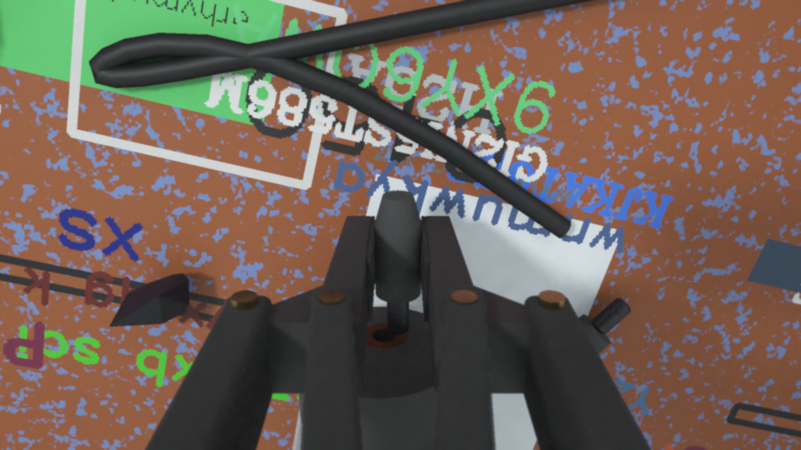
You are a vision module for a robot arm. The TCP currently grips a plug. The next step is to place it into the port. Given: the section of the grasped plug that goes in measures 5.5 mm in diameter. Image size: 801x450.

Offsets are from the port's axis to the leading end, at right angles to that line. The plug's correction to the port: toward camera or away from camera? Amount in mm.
Away from camera, 2 mm.
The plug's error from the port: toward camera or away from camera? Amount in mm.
Toward camera, 2 mm.
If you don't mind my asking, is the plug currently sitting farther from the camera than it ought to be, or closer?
closer
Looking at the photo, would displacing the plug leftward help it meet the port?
Yes
